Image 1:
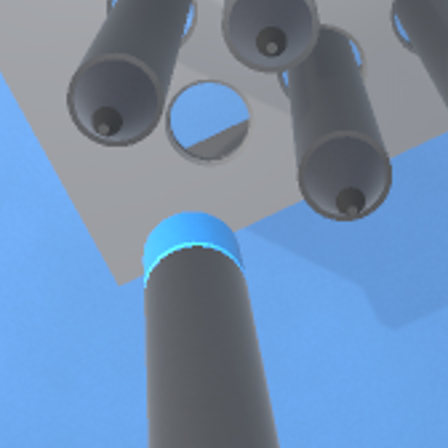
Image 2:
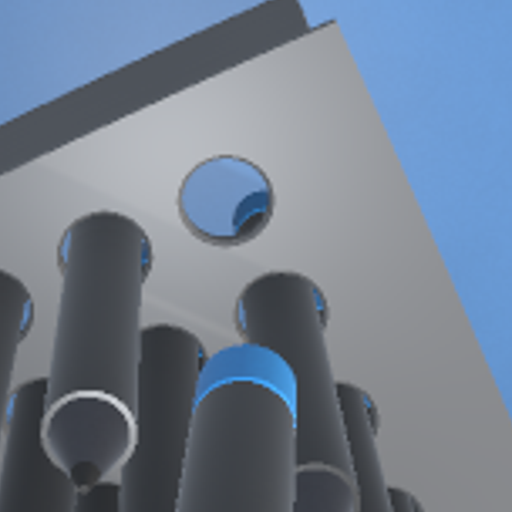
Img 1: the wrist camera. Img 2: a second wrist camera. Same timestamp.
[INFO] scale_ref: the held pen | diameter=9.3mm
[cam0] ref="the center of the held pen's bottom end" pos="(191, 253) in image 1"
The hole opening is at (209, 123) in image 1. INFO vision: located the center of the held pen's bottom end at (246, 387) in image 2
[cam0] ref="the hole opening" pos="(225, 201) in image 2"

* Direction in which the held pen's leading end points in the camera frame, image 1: [-0.12, -0.32, 0.94]
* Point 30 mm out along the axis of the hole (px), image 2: (235, 282)
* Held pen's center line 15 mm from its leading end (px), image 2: (240, 449)
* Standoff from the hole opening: 57 mm
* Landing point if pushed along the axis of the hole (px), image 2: (226, 206)
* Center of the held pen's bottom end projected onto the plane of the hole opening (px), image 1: (208, 118)
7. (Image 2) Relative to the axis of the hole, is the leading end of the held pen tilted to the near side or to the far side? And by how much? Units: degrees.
Far side, 3°
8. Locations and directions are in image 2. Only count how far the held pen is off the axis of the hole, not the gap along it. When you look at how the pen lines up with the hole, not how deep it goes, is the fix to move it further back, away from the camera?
No
